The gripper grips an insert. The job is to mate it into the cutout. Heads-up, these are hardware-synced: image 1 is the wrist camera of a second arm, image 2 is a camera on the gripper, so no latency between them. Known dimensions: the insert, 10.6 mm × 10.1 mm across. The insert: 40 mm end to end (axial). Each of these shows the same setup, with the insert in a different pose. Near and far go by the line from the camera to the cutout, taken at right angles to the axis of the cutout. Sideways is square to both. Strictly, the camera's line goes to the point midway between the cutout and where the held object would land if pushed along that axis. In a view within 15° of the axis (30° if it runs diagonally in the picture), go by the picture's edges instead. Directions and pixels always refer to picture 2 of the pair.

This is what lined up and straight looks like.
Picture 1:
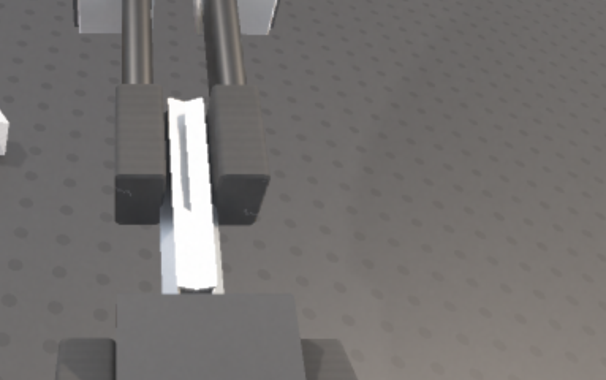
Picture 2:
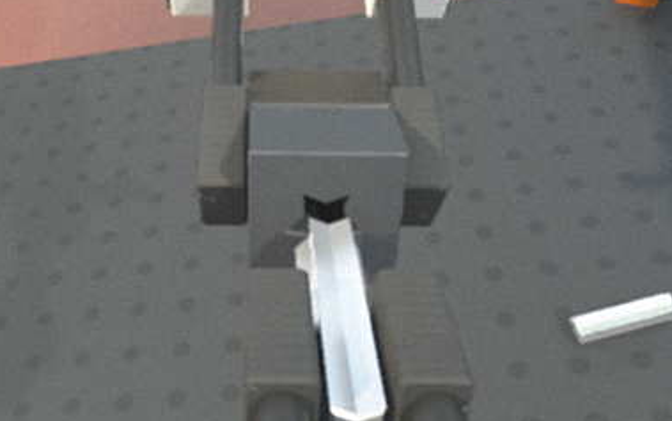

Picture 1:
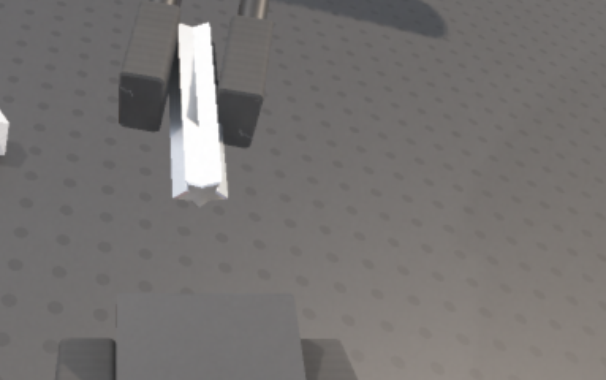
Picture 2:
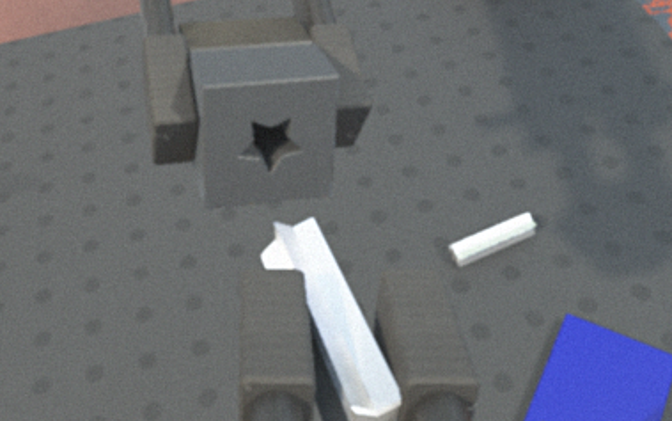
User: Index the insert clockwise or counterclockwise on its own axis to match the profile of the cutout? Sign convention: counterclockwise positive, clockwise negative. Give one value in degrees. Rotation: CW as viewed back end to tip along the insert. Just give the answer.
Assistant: 0
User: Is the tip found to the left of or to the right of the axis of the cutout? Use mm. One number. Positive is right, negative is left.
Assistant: -3.7
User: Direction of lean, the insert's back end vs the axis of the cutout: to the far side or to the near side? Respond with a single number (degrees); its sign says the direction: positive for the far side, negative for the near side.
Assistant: -1
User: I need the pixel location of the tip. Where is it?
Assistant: x=292, y=241

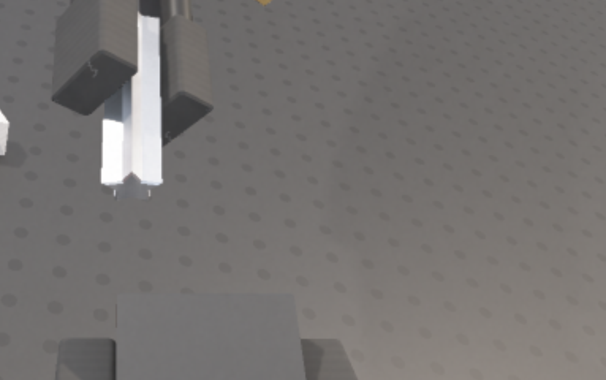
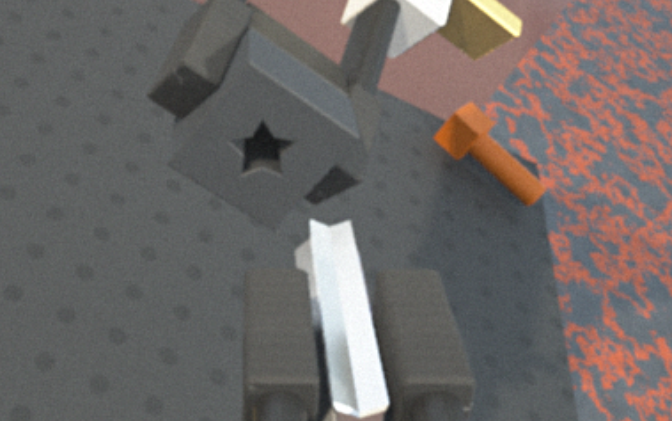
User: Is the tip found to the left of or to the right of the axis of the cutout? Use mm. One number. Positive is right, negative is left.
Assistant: 10.2
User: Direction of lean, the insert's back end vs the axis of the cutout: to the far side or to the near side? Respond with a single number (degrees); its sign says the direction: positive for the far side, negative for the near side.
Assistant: -2
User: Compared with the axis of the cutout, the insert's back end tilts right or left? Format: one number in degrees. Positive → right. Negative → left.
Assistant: 0
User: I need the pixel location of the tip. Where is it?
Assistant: x=327, y=241

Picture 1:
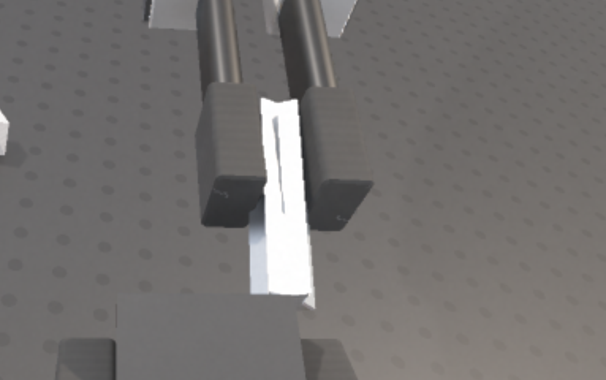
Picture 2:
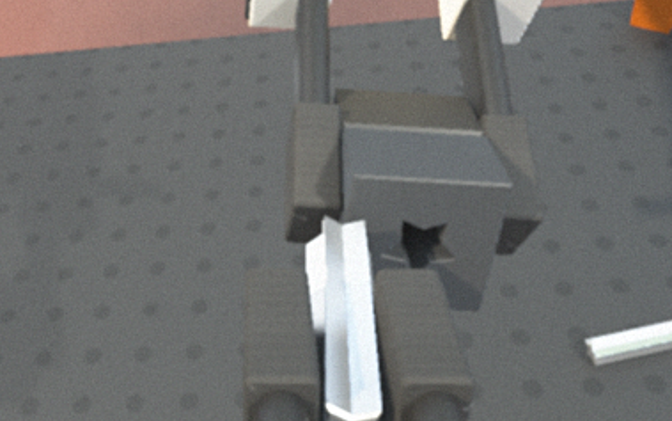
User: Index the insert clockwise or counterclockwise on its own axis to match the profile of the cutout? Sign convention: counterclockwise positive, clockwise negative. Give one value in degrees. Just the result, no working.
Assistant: 2
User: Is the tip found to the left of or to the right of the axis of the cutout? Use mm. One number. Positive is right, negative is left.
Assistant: -12.8
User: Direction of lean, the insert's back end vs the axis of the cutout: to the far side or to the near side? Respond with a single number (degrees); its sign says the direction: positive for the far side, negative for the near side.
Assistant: -1
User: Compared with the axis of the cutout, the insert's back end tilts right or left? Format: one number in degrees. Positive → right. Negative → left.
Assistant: -4
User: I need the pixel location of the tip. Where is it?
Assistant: x=340, y=239

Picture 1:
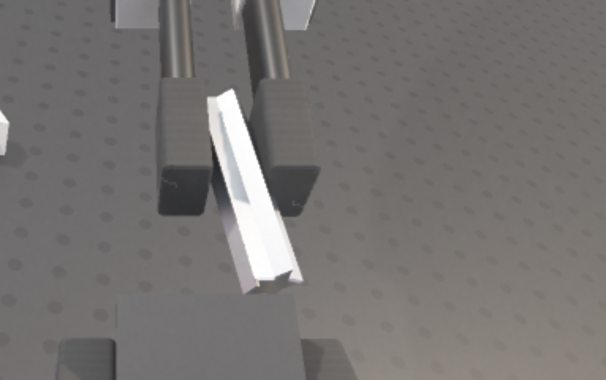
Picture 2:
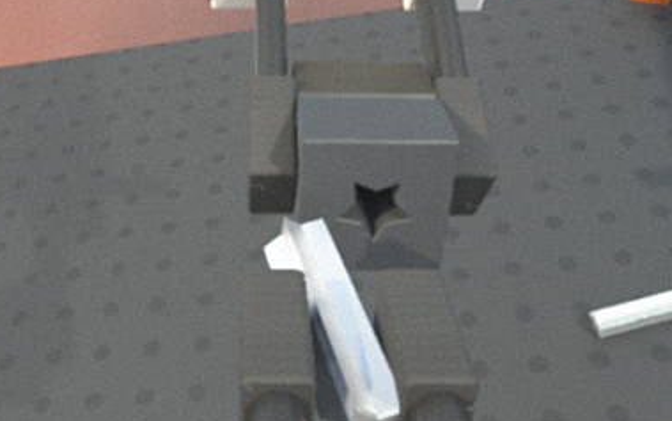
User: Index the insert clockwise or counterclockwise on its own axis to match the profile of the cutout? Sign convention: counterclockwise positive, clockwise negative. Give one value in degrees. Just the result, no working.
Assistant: 10
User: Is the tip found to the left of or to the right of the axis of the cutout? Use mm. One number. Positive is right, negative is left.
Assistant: -13.8
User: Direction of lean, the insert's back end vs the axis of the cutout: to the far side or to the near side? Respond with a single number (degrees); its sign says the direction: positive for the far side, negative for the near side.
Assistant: 2
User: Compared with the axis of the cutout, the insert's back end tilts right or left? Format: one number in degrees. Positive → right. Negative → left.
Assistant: 10
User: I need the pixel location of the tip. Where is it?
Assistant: x=297, y=239

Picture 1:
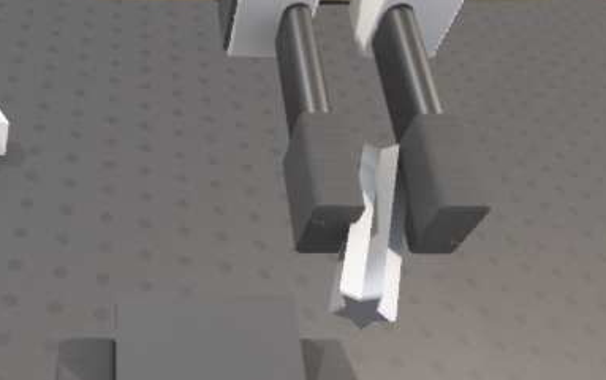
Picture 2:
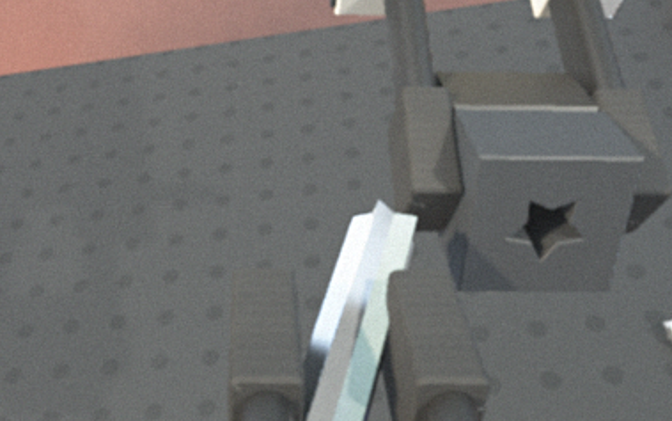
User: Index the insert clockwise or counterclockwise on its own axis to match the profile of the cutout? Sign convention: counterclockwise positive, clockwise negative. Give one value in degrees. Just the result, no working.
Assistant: 17
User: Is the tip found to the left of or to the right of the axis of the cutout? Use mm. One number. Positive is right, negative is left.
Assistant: -23.3
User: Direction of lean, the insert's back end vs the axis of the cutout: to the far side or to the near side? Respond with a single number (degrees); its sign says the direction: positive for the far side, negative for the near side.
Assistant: 4
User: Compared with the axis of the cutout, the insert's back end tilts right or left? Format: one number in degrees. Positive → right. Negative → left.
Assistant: -24
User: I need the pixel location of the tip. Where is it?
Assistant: x=388, y=223
